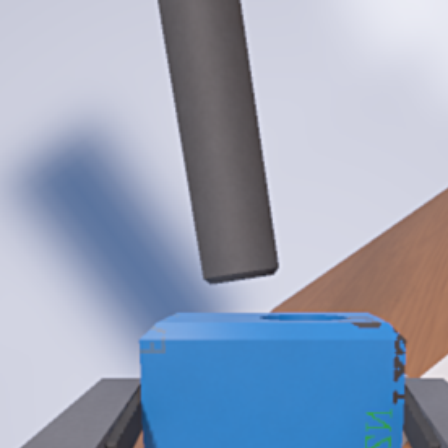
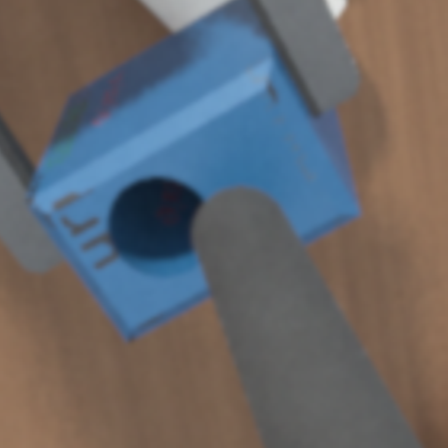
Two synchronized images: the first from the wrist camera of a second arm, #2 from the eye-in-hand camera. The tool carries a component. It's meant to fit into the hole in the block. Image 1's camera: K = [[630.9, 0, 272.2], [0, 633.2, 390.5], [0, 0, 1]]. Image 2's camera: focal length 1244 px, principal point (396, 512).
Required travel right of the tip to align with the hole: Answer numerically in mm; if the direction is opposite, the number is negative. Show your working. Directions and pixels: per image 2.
Tip at (239, 232), hole at (161, 228)
Gap along the axis ≈ 5.8 mm
Pushed straight in, it lands at (239, 216)
Its miss has a component of 77.8 px right
Scale that way ≈ 7.59 px/mm
Offset = 77.8 / 7.59 = 10.3 mm
So: -10.3
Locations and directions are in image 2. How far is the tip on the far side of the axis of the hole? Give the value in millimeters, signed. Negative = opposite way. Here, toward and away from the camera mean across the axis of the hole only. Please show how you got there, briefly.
Image 2: tip at (239, 232), hole at (161, 228)
Image 1: tip at (242, 279), hole at (303, 317)
Let g be the gap along the axis, d the offset away from image 2's camera, and s the offset to the right in image 2
s ≈ 10.2 mm
In image 2 it looks -1.3 mm out along the axis: 0.35 g + 0.93 d - 0.08 s = -1.3
In image 1 it looks 6.0 mm out along the axis: 1.0 g + 0.06 d + 0.04 s = 6.0
Solving: g = 5.8 mm, d = -2.7 mm
So: -2.7
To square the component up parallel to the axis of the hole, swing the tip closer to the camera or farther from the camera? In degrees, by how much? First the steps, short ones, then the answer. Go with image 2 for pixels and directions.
Tip at (239, 232)
50 mm back along its center line: (312, 388)
If it were straight, that would be at (240, 417)
The difference has a component of 32.3 px closer to the camera
At about 9.18 px/mm, that's 32.3 / 9.18 = 3.5 mm
Its tail end leans asin(3.5 / 50) = 4° that way, so its tip points farther from the camera
So: closer, 4°
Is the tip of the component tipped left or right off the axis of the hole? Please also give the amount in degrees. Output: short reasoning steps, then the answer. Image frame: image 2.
Tip at (239, 232)
50 mm back along its center line: (312, 388)
If it were straight, that would be at (240, 417)
The difference has a component of 68.1 px right
At about 10.38 px/mm, that's 68.1 / 10.38 = 6.6 mm
Its tail end leans asin(6.6 / 50) = 8° that way, so its tip points left
So: left, 8°
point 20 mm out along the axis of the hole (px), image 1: (305, 185)
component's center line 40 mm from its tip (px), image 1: (201, 15)
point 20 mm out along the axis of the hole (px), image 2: (152, 287)
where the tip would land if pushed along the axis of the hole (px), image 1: (242, 315)
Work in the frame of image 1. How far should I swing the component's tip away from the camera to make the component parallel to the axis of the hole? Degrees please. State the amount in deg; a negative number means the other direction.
+1
